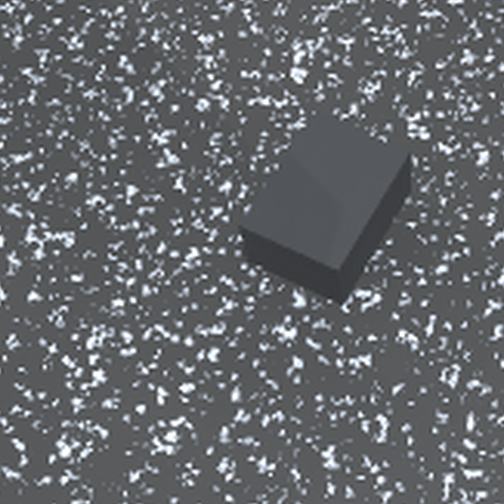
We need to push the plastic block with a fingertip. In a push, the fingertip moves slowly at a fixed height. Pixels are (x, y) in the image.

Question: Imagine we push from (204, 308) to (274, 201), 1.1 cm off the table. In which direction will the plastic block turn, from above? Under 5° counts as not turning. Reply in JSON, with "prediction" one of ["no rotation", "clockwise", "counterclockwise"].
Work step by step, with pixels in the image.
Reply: In the image, it goes mostly up.
The center of mass is at (328, 207).
The push's line passes left of the center of mass.
Pushing up, left of the center of mass, turns it clockwise.
Answer: {"prediction": "clockwise"}
